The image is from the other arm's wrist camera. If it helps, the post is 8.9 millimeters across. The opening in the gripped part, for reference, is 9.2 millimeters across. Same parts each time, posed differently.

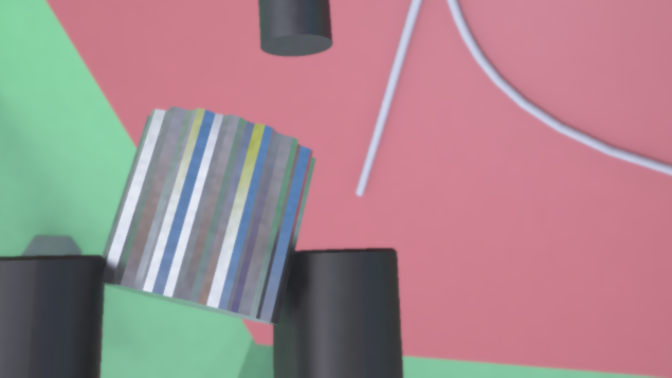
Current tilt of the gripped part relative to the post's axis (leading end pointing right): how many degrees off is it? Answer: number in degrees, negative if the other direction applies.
16.4

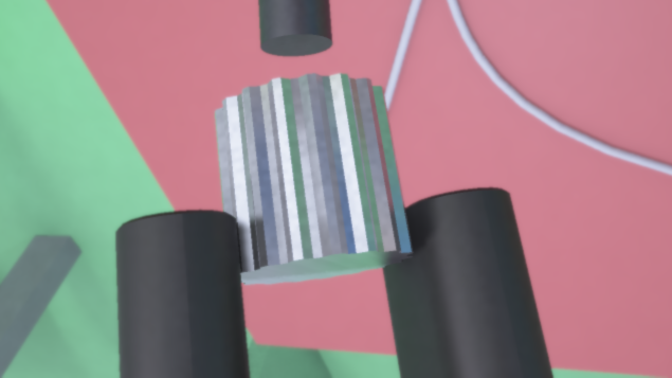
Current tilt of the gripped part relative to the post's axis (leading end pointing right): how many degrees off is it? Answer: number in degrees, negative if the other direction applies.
-4.0

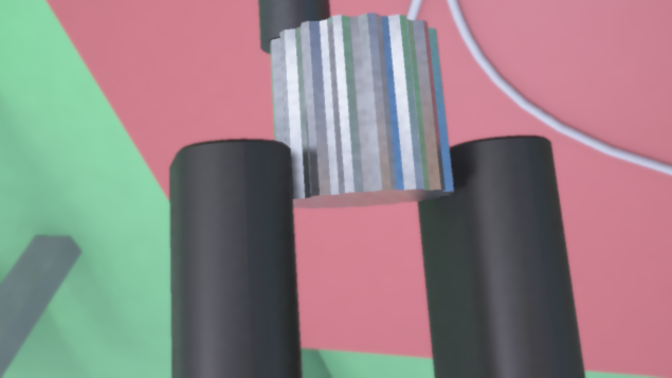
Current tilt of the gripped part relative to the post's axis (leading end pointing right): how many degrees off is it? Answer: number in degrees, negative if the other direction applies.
0.0

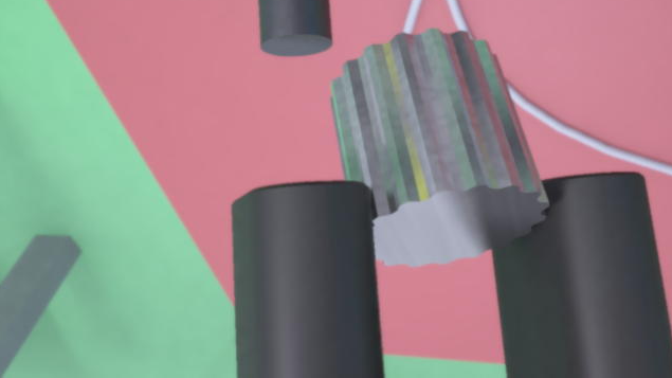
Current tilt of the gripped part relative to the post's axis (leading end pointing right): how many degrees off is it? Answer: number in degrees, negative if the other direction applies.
-6.0

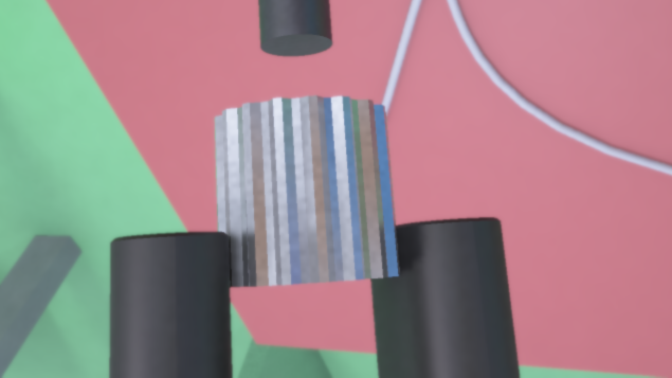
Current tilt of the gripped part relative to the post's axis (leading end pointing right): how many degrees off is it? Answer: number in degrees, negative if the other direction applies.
0.0

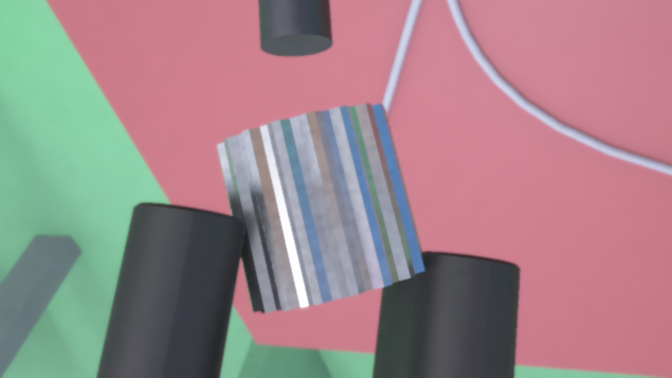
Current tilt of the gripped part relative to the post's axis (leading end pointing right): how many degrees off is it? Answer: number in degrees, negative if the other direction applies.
-10.0

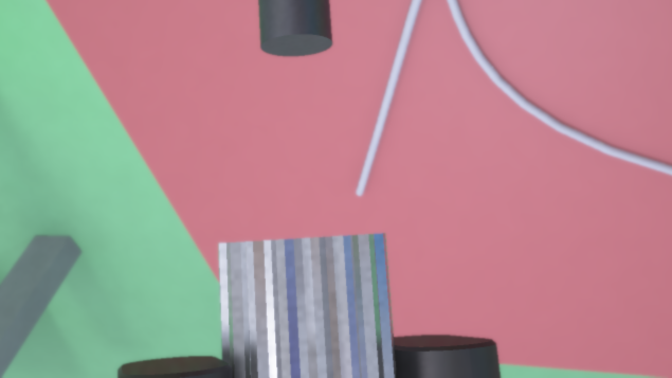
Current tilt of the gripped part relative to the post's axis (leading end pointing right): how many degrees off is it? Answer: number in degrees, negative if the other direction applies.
0.2
